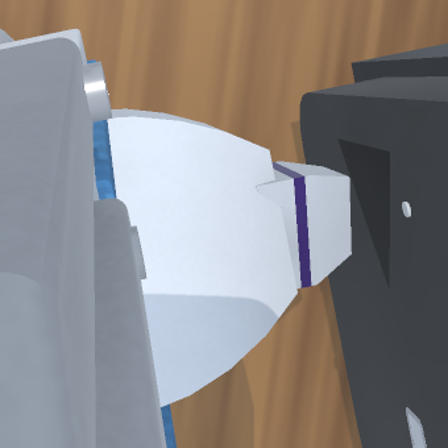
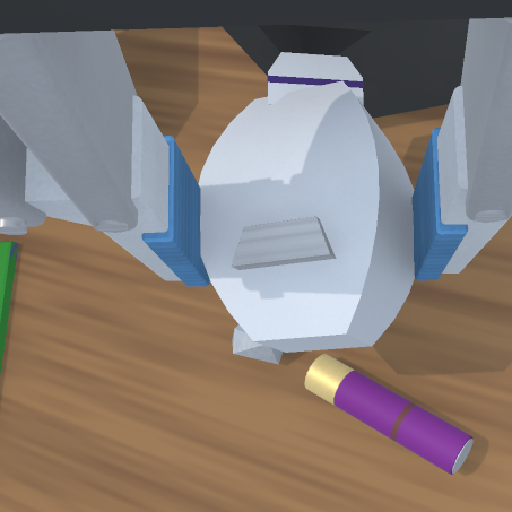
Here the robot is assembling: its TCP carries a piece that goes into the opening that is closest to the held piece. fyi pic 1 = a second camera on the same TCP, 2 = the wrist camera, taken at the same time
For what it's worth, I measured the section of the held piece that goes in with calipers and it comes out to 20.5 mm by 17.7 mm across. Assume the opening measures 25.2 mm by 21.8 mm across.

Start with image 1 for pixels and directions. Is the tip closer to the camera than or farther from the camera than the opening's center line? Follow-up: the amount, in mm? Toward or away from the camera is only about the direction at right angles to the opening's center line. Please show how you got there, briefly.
Image 1: tip at (340, 198), opening at (370, 193)
Image 2: tip at (311, 64), opening at (309, 45)
Let g be the gap along the axis, d the offset away from image 1's camera, and s the offset downward in image 1
s ≈ -0.1 mm
In image 1 it looks 4.3 mm out along the axis: 0.96 g + 0.26 d = 4.3
In image 2 it looks 0.4 mm across the axis (right is positive): 0.55 d + 0.84 s = 0.4
Solving: g = 4.2 mm, d = 0.9 mm
Answer: farther, 0.9 mm
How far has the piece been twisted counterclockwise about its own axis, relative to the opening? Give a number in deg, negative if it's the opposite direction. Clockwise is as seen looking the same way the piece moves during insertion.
0
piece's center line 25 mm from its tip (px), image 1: (173, 232)
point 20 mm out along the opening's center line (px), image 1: (235, 220)
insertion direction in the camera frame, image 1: [0.98, -0.20, -0.03]
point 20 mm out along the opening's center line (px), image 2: (310, 129)
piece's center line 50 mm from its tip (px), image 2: (313, 282)
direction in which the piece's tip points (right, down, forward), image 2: [-0.01, -0.98, 0.19]
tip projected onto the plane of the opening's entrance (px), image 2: (311, 47)
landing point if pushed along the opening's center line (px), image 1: (369, 193)
